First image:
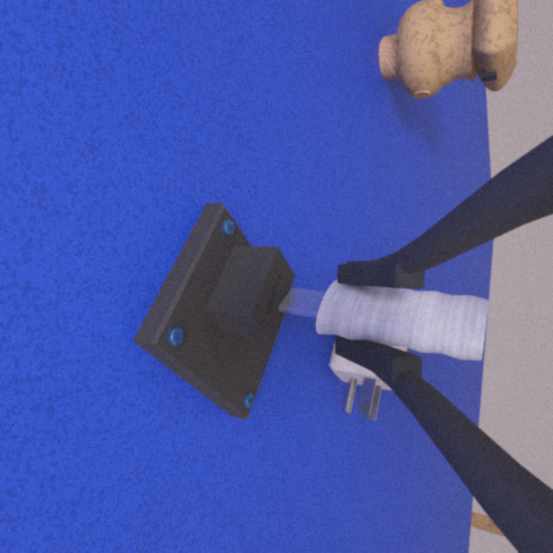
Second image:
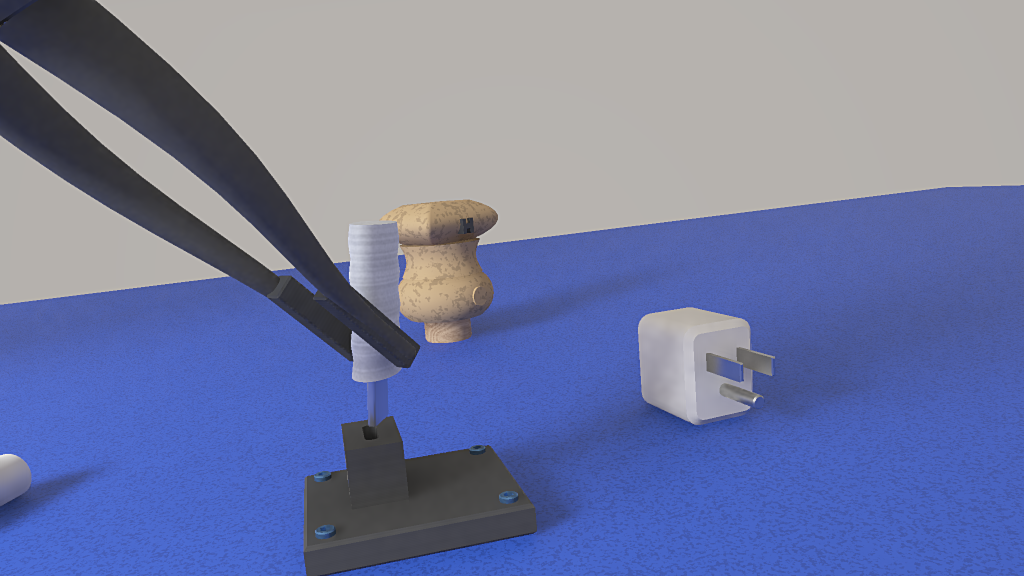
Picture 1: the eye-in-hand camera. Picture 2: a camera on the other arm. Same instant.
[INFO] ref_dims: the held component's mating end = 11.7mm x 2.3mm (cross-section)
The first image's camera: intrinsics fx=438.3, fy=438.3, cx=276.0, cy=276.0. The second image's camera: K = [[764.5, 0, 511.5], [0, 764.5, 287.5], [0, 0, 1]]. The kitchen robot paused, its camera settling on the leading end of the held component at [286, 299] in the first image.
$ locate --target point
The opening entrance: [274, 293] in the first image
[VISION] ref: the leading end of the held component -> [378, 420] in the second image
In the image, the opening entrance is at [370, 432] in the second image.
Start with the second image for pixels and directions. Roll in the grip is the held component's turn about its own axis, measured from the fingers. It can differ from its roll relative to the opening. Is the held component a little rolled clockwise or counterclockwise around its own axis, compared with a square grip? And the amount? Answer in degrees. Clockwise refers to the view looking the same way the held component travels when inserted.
31 degrees counterclockwise

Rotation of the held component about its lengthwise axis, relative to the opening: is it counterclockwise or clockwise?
clockwise

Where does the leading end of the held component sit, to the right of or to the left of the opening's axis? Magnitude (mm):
2.6 mm right

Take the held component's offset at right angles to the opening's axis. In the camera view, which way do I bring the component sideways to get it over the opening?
To the left

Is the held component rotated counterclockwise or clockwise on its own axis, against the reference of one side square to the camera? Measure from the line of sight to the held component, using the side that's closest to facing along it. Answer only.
clockwise

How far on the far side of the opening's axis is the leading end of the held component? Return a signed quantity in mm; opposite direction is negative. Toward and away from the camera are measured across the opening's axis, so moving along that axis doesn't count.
+0.1

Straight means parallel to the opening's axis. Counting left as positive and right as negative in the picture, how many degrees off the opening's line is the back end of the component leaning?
-5°
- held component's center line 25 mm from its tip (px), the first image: [367, 311]
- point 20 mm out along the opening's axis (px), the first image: [336, 298]
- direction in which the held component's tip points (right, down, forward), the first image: [-0.89, -0.11, 0.44]
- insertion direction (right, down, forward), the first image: [-0.87, -0.05, 0.49]
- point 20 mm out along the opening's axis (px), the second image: [362, 362]
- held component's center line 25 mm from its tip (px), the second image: [376, 332]
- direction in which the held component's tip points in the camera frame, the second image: [0.00, 0.99, 0.14]
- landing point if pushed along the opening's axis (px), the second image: [379, 430]
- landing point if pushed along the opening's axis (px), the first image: [277, 298]

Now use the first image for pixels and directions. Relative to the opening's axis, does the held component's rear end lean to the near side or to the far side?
far side

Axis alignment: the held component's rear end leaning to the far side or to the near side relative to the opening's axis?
far side
